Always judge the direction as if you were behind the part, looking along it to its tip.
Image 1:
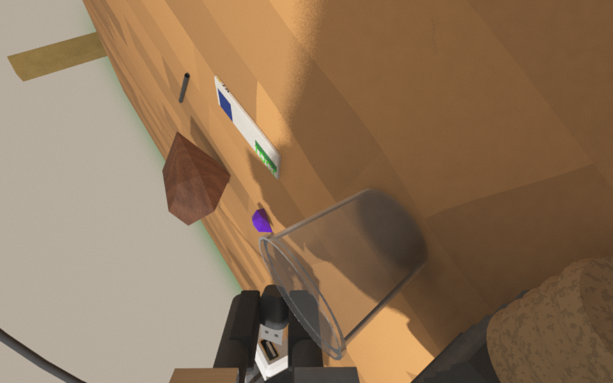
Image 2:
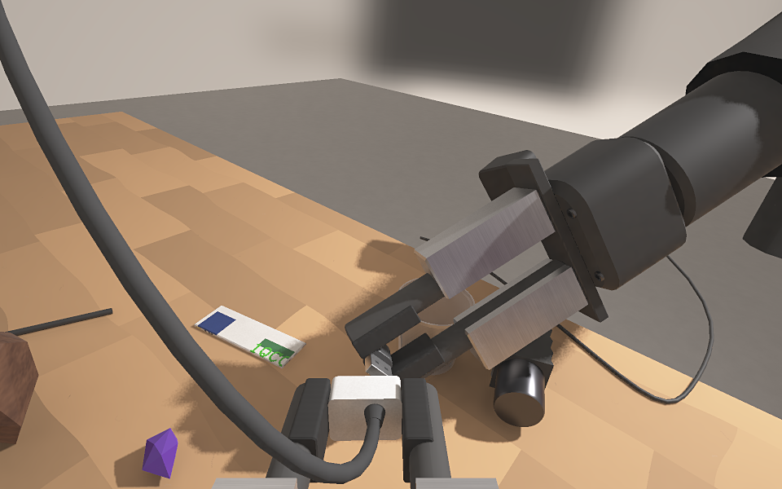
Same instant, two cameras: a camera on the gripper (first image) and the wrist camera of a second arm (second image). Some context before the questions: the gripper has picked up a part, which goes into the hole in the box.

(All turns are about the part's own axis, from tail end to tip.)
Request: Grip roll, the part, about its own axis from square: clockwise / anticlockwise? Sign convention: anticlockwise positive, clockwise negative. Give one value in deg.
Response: -21
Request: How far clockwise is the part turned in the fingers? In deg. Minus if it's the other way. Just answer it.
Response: 21
